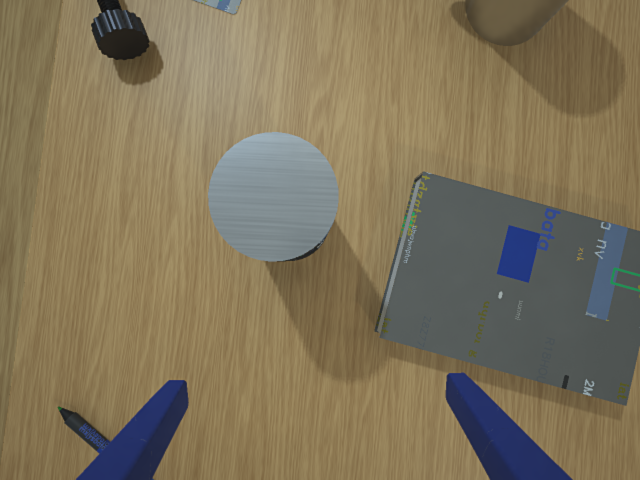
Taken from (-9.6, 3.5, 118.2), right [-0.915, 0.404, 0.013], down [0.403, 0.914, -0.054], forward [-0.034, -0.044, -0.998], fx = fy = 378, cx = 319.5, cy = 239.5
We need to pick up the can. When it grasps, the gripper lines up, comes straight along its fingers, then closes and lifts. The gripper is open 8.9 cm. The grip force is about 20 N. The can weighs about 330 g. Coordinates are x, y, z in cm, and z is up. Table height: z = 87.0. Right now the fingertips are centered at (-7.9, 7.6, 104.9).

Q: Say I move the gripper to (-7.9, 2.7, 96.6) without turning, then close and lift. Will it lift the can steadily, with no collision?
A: No

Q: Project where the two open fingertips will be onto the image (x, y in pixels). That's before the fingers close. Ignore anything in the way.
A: (203, 261) and (360, 258)

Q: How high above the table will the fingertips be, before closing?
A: 9.6 cm
